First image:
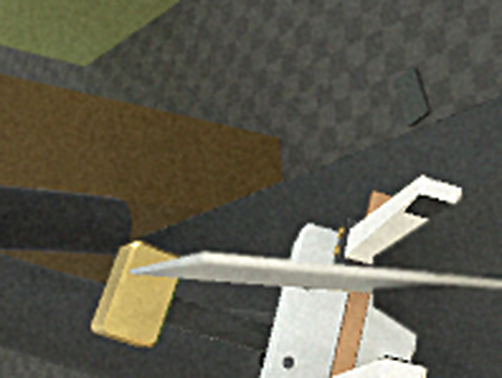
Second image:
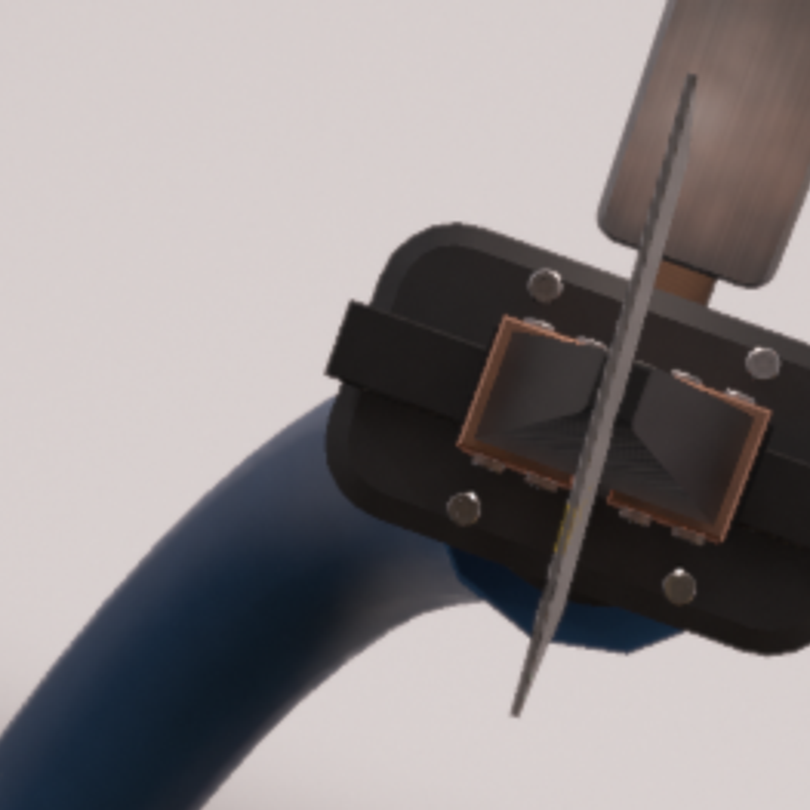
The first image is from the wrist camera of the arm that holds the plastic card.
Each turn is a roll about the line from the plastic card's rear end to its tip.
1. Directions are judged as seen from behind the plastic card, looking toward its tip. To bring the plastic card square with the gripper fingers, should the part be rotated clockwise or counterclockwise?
Counterclockwise
